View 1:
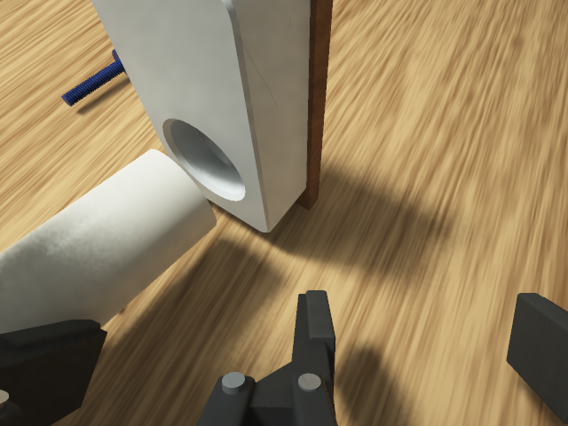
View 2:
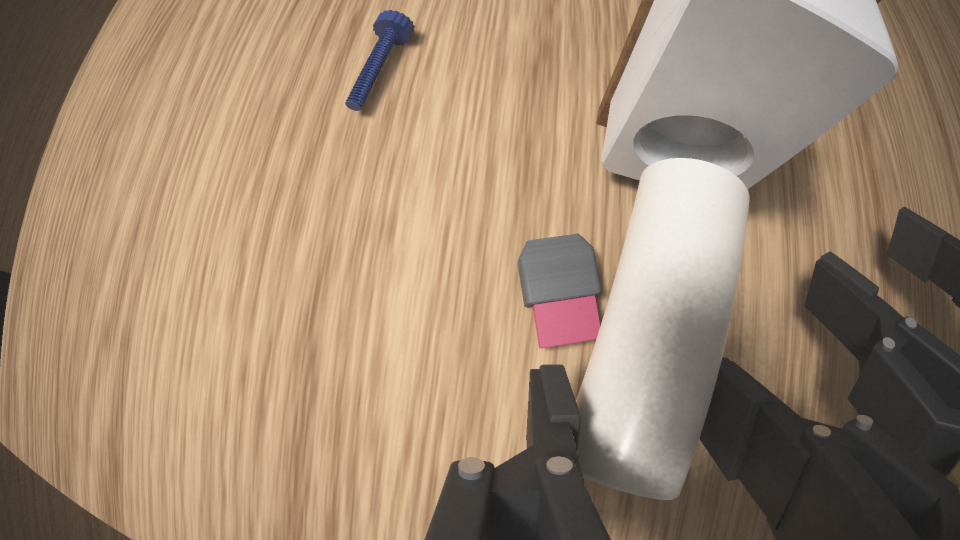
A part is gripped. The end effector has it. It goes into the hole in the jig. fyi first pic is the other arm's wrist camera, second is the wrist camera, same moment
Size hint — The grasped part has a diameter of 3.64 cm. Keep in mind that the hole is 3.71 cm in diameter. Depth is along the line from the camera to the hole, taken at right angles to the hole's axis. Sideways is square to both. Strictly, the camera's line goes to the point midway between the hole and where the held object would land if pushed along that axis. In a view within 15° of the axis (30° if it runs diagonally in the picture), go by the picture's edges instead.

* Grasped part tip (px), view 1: (182, 190)
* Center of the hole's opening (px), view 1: (203, 162)
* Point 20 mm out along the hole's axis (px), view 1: (166, 198)
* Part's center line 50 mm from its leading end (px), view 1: (59, 287)
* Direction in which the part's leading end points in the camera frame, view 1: [0.65, -0.64, 0.41]
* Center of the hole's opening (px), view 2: (693, 151)
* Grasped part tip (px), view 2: (694, 191)
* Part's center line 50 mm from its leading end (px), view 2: (660, 344)
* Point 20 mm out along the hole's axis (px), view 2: (688, 207)
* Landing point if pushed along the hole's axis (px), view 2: (697, 154)
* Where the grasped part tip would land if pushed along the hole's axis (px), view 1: (207, 165)
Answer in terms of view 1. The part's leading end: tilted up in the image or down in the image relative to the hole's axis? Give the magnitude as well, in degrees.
Down, 6°
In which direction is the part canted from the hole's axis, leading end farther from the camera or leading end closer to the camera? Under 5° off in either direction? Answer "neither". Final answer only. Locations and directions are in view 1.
neither
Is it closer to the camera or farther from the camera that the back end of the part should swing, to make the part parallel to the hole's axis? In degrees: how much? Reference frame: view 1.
Closer, 1°
